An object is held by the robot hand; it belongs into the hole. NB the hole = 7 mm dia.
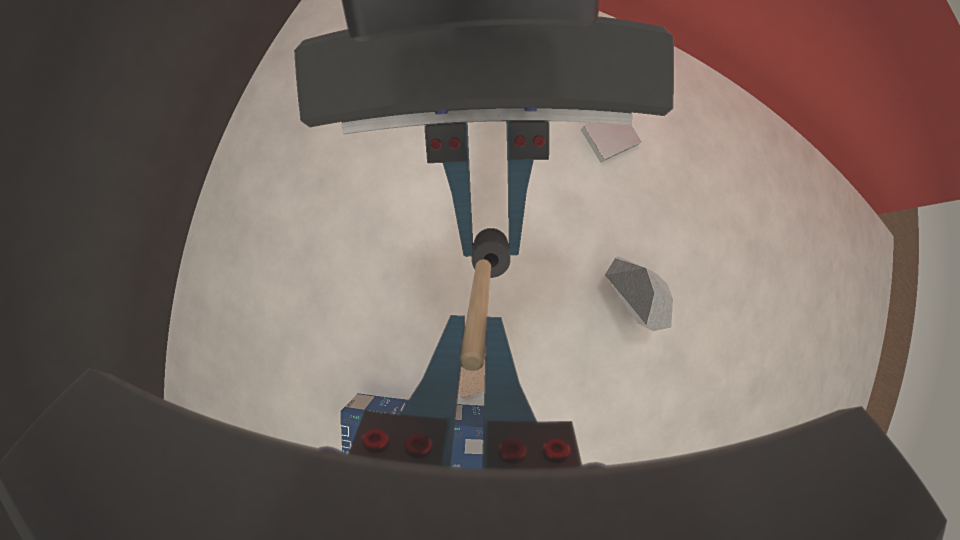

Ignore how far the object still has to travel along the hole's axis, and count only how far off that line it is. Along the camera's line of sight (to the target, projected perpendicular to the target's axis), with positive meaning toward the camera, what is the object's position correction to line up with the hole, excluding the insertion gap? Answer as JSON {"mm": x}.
{"mm": 1}
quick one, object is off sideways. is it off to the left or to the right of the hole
to the left
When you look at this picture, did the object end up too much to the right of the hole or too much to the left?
left
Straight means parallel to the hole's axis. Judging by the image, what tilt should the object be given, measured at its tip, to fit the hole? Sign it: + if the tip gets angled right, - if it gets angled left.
-2°
